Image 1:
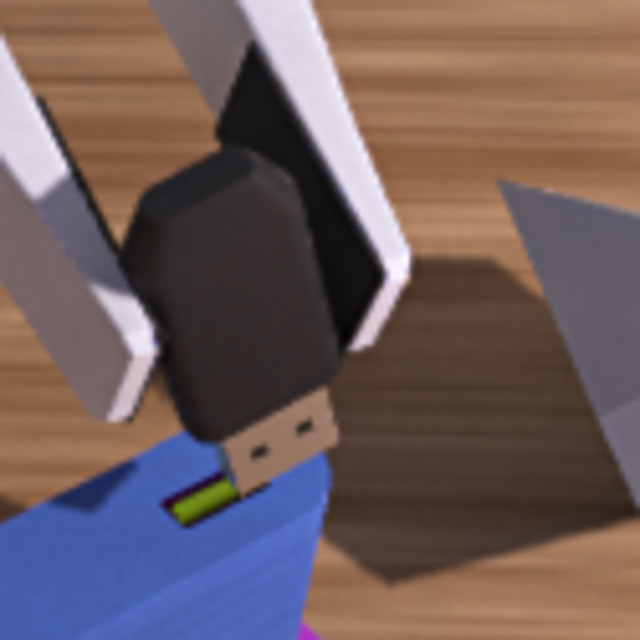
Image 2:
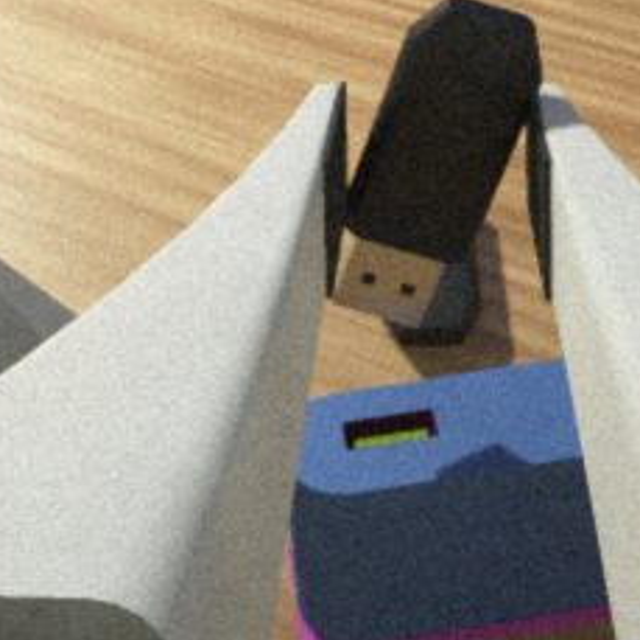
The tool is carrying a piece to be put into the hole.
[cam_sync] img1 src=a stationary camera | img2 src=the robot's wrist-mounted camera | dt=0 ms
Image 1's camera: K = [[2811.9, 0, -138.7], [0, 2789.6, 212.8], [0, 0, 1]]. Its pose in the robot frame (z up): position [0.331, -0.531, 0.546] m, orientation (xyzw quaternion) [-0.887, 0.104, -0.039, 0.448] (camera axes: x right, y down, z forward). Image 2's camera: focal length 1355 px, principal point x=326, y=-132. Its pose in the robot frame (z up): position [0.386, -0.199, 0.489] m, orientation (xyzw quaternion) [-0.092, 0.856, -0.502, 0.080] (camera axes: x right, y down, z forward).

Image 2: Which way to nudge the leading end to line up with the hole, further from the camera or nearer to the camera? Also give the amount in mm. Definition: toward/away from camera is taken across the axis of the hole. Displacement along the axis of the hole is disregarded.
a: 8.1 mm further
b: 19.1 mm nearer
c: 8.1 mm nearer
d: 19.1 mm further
c

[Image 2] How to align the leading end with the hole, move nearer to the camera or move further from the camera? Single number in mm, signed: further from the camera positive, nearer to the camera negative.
-8.1

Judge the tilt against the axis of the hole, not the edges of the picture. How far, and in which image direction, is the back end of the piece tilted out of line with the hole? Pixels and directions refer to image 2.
20° to the right

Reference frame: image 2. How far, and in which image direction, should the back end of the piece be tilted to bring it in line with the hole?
20° to the left

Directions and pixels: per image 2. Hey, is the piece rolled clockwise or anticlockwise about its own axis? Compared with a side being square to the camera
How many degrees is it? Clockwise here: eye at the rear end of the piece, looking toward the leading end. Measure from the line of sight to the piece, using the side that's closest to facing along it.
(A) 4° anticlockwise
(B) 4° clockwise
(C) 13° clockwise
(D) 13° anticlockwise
D

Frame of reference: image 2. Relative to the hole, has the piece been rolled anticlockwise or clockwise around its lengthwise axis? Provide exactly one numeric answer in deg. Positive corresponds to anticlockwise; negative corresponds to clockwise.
-12

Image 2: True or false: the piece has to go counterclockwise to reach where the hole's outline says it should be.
True.
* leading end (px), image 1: x=280, y=454
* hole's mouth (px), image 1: x=214, y=494
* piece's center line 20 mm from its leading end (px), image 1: x=246, y=345
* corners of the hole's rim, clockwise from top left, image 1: x=157, y=503, x=243, y=458, x=272, y=485, x=185, y=530
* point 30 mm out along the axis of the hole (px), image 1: x=249, y=293
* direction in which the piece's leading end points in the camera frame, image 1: [0.28, 0.61, 0.75]
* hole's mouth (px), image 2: x=390, y=429
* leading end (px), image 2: x=375, y=305
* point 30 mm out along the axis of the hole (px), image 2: x=379, y=243
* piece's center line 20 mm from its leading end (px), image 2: x=422, y=186
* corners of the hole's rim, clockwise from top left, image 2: x=341, y=422, x=432, y=408, x=439, y=435, x=346, y=450
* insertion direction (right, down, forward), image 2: [0.06, 0.92, 0.39]
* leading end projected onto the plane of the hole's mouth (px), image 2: x=379, y=383
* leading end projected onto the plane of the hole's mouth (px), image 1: x=263, y=540

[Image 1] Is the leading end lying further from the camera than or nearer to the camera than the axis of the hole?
nearer

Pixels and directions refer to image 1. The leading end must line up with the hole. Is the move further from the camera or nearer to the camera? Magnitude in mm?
5.5 mm further
